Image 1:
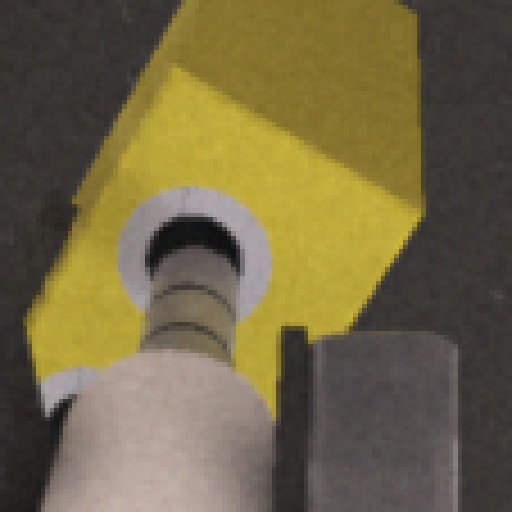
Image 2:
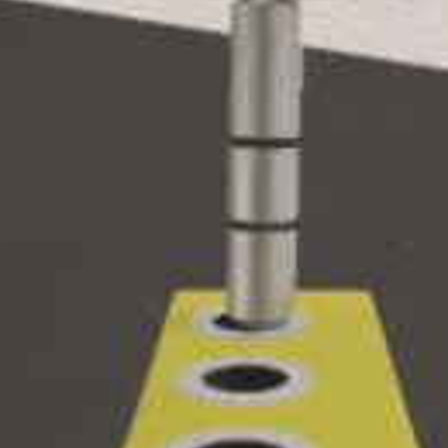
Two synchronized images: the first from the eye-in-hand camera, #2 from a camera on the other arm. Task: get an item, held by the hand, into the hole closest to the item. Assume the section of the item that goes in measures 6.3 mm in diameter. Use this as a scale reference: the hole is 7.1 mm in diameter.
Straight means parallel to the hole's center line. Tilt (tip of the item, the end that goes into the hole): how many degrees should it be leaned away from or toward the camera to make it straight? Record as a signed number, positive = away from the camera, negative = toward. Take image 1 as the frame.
-2°
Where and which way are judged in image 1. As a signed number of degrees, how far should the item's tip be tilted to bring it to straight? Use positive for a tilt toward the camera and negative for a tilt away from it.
+2°
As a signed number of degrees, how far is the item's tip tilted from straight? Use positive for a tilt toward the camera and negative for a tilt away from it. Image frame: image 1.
-2°
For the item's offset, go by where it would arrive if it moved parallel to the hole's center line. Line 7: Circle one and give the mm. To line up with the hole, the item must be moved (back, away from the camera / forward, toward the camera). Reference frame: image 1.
Forward, toward the camera, 2 mm
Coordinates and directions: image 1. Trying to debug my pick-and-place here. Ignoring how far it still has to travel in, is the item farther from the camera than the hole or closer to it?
Farther
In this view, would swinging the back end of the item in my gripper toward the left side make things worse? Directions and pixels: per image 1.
No
